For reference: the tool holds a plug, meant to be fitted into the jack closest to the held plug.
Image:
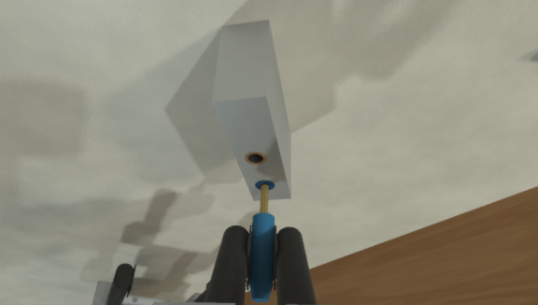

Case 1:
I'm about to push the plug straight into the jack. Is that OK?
Yes. It's lined up and straight, so push it straight in.
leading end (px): (264,185)
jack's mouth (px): (264,185)
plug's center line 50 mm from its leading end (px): (261,283)
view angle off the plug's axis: 59°
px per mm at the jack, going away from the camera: 1.0
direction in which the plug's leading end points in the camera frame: [0.02, -0.86, 0.51]
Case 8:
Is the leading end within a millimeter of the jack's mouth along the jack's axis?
yes
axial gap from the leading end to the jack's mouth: 0 mm
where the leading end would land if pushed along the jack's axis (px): (264,185)
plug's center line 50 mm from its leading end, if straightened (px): (261,283)
